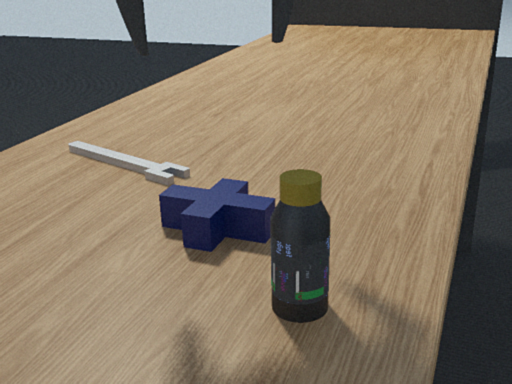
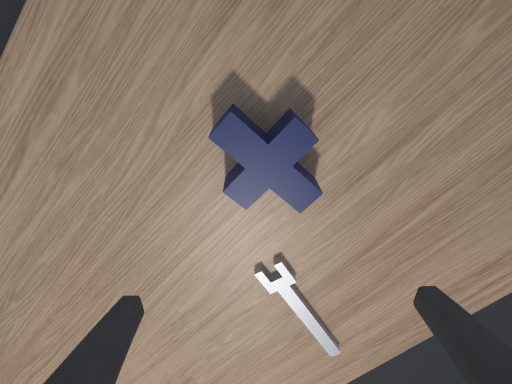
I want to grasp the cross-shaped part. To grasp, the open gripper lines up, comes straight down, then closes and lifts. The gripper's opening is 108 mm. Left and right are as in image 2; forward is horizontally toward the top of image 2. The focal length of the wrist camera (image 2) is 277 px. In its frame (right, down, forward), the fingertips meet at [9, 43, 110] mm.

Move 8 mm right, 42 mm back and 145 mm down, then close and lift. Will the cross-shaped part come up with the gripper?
No.

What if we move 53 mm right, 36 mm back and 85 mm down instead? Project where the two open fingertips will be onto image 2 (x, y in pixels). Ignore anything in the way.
[264, 240] and [411, 235]

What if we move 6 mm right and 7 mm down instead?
[161, 289] and [419, 281]

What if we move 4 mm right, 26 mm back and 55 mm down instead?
[186, 259] and [363, 254]
